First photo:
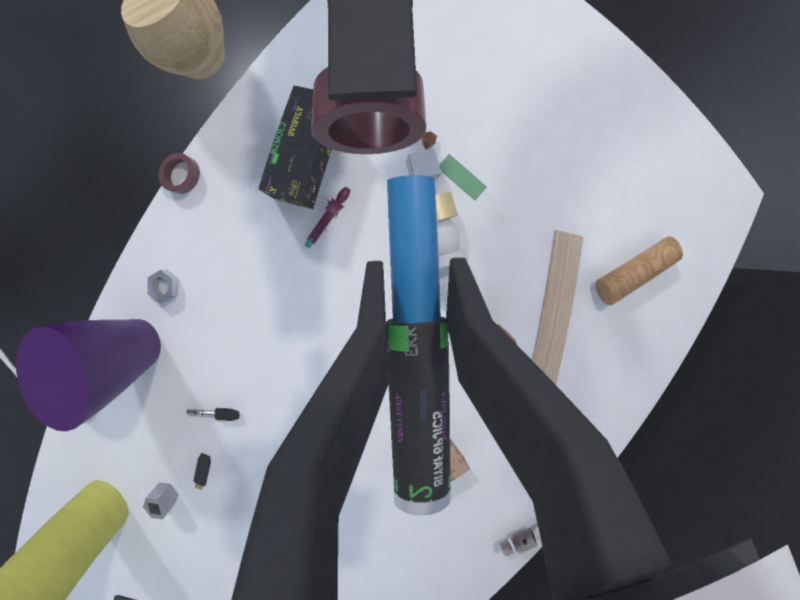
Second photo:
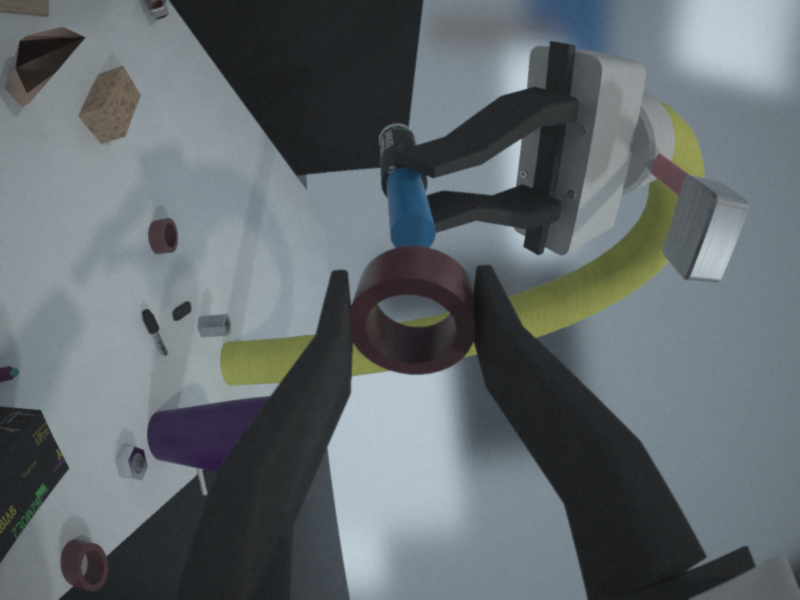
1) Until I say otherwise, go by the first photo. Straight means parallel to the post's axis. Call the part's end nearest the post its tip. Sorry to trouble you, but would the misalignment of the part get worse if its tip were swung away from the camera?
No
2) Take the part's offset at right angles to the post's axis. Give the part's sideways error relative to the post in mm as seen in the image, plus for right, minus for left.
-11.8 mm
